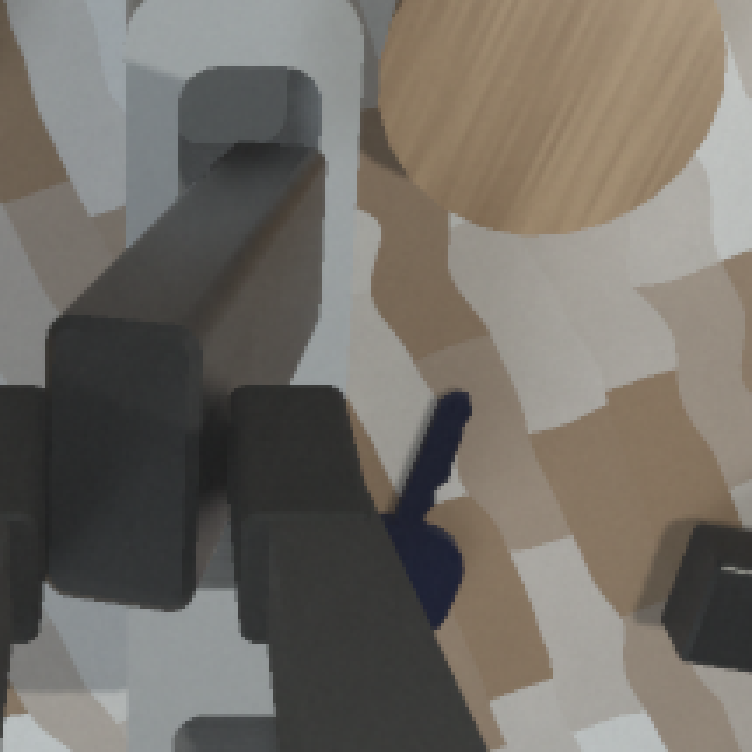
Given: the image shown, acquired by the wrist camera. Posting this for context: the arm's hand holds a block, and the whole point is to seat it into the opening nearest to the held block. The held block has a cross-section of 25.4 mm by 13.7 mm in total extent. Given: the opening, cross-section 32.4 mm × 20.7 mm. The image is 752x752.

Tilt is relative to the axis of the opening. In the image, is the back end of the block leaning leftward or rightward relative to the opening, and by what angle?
Leftward, 12°
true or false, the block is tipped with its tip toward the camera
false
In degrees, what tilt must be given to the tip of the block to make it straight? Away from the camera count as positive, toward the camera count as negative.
-14°
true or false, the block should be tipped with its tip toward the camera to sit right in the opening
true
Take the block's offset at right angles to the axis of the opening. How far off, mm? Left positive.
-2.1 mm
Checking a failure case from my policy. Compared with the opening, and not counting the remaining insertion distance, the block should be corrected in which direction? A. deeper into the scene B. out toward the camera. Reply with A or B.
B
